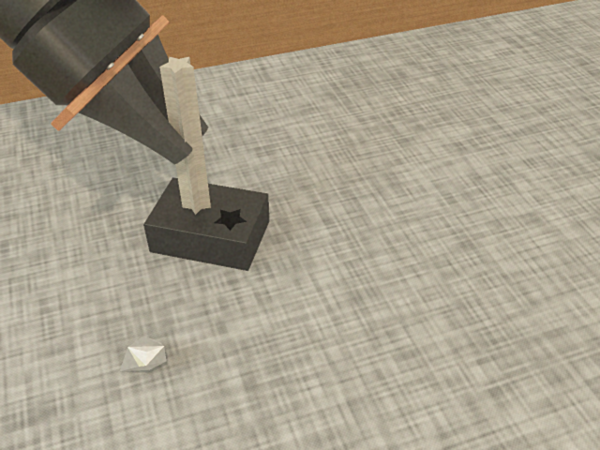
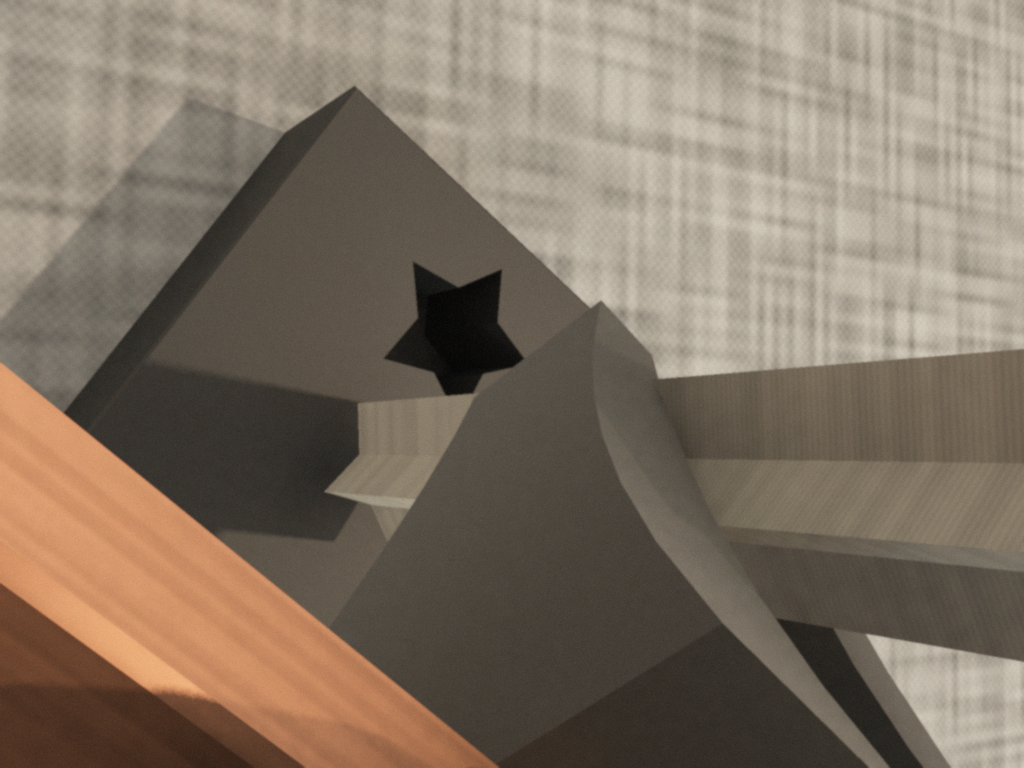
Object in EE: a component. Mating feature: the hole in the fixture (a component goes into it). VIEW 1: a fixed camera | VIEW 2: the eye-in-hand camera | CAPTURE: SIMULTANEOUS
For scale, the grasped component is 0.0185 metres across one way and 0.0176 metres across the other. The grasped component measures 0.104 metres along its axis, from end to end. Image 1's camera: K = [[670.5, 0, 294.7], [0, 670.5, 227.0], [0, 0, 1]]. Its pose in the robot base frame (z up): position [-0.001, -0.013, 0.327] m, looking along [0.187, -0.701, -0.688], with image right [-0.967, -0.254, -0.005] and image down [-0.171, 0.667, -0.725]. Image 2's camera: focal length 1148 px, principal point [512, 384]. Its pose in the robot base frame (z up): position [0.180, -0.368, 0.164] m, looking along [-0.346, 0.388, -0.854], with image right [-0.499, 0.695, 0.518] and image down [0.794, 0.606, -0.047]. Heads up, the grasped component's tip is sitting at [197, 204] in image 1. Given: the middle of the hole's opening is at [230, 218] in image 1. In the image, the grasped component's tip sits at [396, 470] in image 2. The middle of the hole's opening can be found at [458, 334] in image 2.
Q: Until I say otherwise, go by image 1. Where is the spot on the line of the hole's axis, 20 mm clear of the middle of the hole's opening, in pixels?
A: [228, 195]
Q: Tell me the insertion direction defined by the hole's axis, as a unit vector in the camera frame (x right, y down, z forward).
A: [0.01, 0.73, 0.69]
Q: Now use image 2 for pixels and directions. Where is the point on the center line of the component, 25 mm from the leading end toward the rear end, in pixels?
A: [499, 474]
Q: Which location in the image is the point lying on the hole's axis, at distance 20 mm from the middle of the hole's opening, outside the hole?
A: [537, 320]
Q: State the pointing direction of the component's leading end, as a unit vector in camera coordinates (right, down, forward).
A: [-0.52, 0.05, 0.85]
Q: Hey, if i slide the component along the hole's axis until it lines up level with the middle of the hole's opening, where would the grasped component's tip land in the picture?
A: [370, 469]
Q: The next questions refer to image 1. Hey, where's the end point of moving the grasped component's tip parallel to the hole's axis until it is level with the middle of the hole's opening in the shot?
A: [198, 213]
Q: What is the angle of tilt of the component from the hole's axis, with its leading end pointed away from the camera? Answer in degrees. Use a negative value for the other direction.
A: 0
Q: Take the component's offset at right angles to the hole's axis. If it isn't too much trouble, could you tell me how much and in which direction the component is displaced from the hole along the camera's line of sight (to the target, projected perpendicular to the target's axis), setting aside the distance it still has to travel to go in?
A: 9.1 mm away from the camera
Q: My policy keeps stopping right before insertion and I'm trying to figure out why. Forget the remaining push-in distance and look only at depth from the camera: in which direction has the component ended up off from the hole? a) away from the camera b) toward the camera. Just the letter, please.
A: a
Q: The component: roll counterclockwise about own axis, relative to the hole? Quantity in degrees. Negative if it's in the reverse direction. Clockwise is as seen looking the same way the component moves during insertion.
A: -4
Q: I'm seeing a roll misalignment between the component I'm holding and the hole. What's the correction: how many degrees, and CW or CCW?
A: 4° CCW
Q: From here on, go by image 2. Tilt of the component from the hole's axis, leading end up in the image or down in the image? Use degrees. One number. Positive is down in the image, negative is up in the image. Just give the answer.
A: 0
